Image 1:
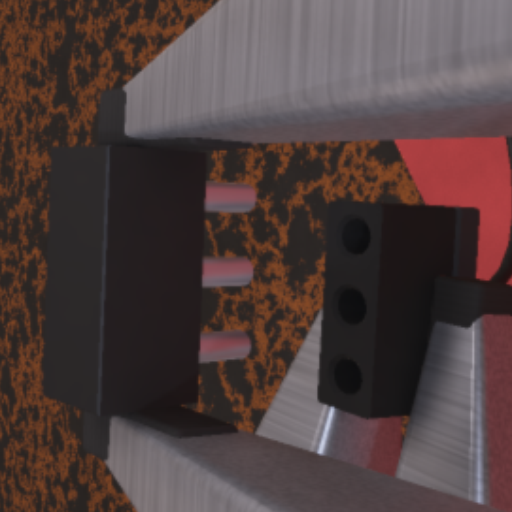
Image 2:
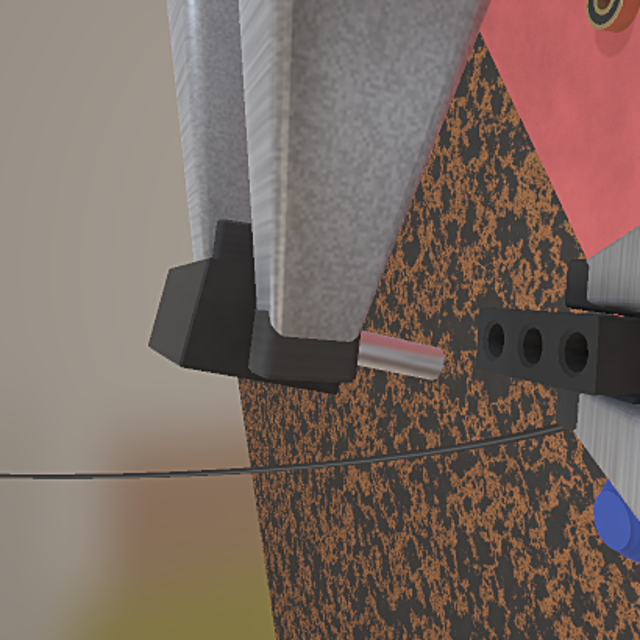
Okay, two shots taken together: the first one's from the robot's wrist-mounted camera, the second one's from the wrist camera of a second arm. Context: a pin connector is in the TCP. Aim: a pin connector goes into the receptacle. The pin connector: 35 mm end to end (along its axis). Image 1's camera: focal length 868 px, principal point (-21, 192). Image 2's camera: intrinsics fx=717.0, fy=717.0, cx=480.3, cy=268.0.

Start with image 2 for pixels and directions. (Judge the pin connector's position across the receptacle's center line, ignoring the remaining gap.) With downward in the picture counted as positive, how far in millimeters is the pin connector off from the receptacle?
+2 mm
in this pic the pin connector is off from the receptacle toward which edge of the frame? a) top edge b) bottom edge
b
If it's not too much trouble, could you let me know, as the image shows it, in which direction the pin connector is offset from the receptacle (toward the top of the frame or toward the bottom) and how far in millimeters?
Toward the bottom of the frame, 2 mm
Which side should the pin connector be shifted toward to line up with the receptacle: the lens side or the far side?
the lens side
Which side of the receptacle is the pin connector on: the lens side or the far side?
the far side
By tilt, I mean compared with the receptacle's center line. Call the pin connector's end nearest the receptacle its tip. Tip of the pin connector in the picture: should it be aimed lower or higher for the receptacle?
higher
